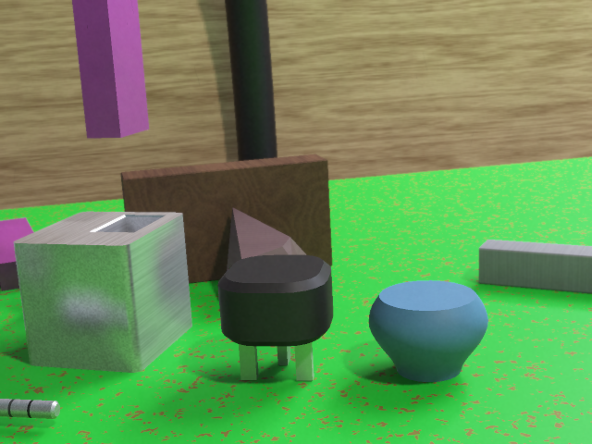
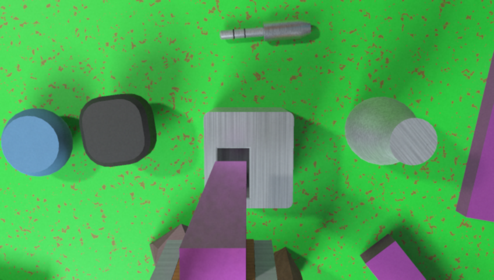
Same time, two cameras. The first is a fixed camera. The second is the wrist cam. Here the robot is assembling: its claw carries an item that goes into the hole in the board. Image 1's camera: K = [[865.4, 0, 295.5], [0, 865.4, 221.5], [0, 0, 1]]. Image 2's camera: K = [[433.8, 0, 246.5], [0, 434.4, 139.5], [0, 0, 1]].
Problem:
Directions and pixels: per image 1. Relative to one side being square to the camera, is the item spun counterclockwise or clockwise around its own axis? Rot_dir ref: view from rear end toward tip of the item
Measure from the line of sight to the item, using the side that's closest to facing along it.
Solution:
Clockwise
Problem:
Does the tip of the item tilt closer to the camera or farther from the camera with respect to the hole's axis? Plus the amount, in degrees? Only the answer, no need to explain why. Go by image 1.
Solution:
0 degrees
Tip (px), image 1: (118,133)
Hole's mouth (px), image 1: (129,223)
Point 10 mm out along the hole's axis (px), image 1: (126,200)
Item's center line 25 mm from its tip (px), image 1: (113,74)
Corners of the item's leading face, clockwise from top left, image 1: (87,138), (117,129), (149,129), (120,137)
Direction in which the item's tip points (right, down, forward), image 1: [0.05, 0.97, 0.23]
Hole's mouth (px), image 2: (233,173)
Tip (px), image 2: (230,187)
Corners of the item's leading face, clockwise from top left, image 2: (215,161), (246,161), (246,212), (215,212)
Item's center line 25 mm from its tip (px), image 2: (228,200)
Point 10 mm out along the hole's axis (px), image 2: (232,176)
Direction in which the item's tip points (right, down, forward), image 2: [0.00, -0.13, 0.99]
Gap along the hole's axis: 40 mm
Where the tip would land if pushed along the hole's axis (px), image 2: (233,171)
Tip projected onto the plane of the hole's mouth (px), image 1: (128,223)
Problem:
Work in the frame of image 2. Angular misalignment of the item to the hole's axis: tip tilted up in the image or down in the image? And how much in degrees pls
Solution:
0 degrees
